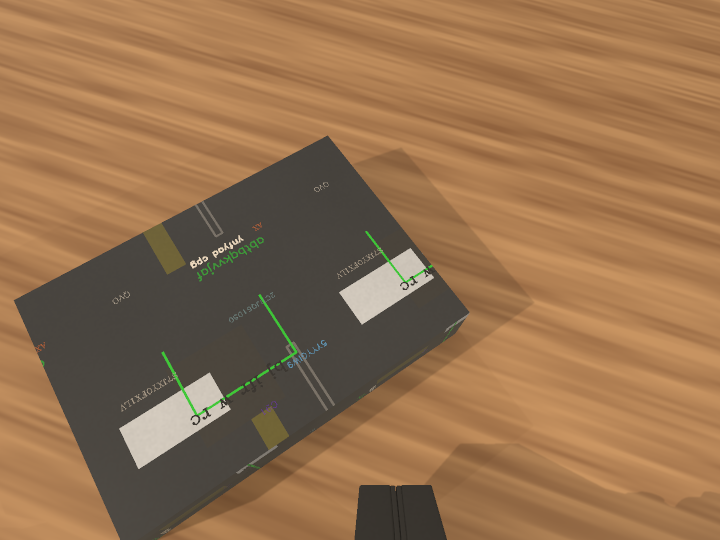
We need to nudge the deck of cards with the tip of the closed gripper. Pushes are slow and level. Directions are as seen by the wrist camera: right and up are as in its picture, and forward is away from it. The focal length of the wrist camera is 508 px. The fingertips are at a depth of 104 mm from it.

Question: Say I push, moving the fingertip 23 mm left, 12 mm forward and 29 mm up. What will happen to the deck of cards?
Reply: It slides along with almost no turn.

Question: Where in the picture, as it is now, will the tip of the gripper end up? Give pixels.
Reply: [290, 368]

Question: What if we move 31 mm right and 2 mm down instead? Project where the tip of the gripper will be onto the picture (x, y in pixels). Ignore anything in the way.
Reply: [543, 532]

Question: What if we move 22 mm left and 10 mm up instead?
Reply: [285, 472]

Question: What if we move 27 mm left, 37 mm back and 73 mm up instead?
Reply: [208, 104]
